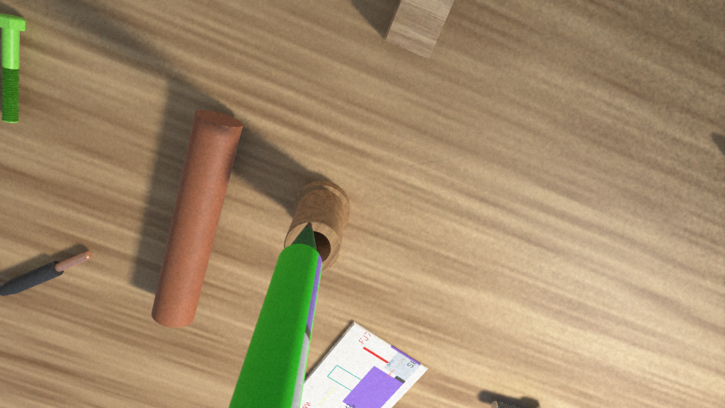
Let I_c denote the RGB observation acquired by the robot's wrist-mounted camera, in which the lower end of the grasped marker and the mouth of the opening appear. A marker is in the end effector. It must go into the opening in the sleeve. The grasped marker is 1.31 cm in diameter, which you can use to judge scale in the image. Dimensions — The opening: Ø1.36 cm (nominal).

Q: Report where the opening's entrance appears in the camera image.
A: (312, 247)
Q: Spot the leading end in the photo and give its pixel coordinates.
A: (309, 223)
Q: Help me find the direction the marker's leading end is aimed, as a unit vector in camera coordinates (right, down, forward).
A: [0.00, -0.39, 0.92]
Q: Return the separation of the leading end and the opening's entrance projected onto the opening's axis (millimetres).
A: 6.0
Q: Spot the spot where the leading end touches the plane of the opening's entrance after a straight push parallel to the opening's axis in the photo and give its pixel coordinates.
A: (311, 217)
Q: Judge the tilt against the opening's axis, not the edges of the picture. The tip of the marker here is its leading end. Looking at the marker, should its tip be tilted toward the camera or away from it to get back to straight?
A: away
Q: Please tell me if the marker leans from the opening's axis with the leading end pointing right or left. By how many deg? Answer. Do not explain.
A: 1 deg left
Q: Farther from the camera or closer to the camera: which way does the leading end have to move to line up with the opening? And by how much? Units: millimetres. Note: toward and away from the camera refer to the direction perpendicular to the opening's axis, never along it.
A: 11.5 mm farther
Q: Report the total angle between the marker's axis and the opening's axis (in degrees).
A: 3
